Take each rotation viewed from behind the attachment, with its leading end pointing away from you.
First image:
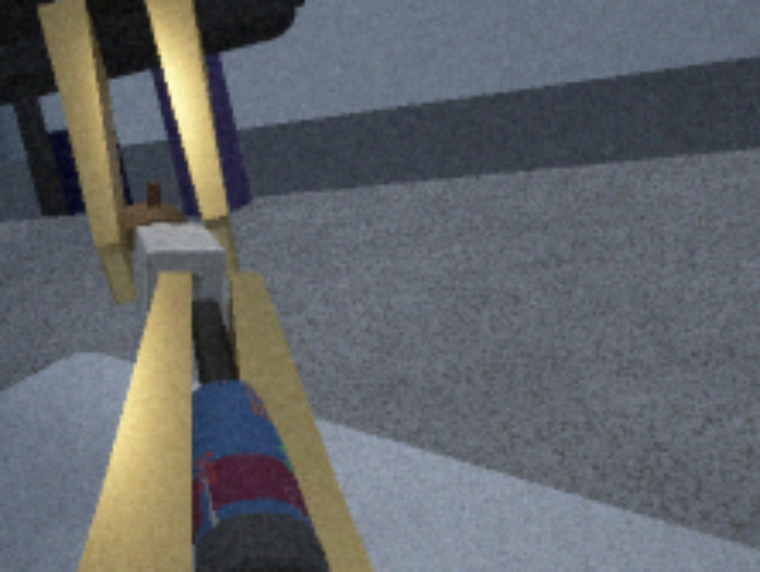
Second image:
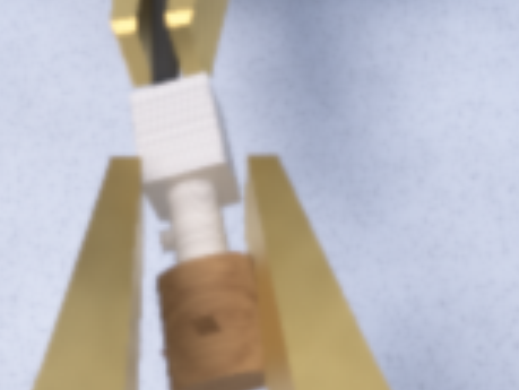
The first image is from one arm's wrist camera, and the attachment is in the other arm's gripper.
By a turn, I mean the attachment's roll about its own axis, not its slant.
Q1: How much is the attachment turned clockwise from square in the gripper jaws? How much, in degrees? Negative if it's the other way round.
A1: -15
